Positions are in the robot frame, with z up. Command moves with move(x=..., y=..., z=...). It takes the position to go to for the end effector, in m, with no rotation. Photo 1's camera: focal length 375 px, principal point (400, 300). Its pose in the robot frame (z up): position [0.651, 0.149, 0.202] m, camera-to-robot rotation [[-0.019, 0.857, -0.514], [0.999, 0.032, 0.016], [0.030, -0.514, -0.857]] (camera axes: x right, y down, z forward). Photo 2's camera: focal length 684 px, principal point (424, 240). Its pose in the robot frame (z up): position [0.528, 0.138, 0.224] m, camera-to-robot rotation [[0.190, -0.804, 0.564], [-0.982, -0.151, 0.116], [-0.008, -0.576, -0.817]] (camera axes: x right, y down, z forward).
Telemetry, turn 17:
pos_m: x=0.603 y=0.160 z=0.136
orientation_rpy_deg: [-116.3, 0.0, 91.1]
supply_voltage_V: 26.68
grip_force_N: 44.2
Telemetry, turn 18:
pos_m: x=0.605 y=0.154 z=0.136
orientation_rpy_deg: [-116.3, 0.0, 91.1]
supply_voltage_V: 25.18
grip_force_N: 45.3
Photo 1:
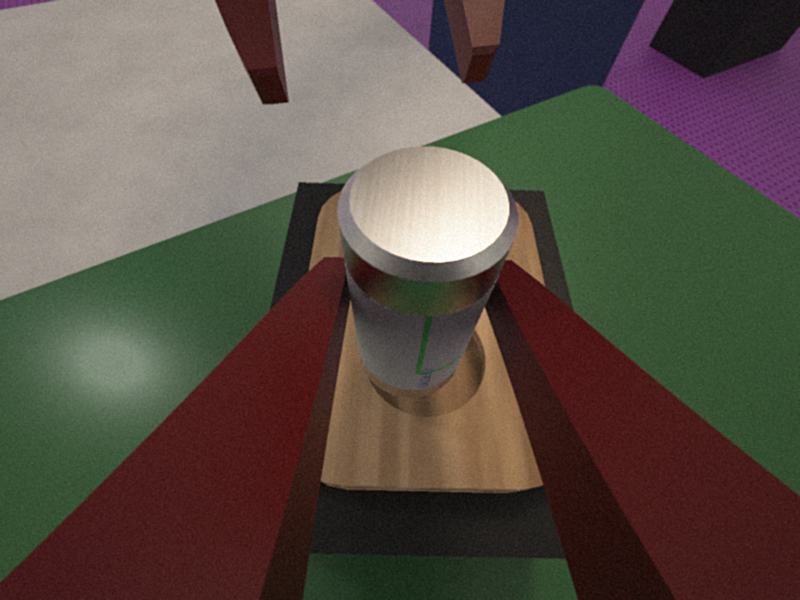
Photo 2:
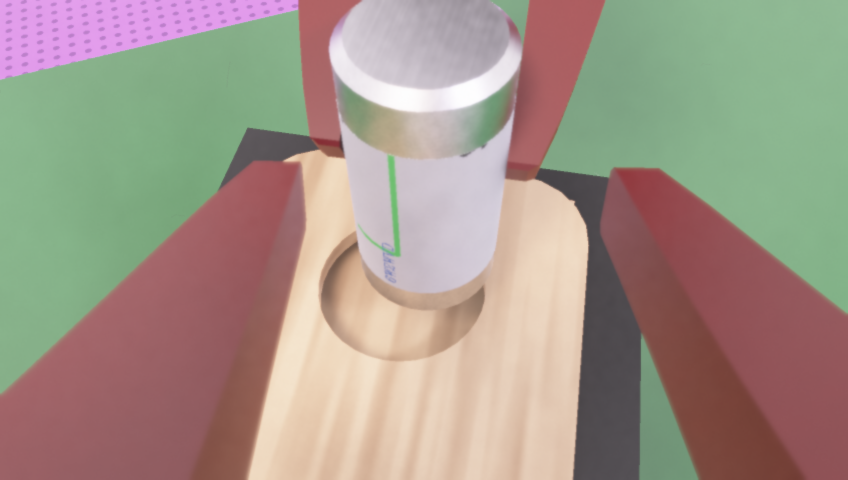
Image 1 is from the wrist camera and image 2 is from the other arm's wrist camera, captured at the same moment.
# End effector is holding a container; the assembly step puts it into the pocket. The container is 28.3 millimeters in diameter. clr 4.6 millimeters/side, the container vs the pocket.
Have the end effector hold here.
move(x=0.605, y=0.154, z=0.136)

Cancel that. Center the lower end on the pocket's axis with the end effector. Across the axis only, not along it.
move(x=0.603, y=0.159, z=0.136)

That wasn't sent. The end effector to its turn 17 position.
move(x=0.603, y=0.160, z=0.136)
